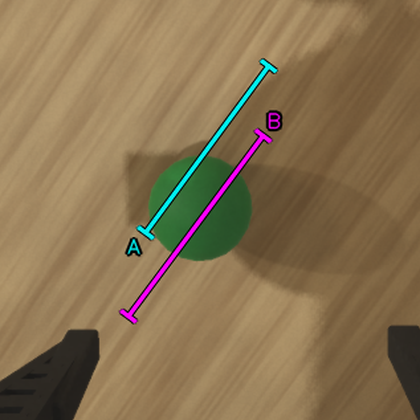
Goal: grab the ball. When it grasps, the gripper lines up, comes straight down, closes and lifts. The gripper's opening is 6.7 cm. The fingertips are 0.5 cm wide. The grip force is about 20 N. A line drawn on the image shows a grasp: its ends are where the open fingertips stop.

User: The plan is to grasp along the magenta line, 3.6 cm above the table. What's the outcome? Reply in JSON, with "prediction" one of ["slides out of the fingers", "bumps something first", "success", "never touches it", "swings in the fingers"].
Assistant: {"prediction": "never touches it"}
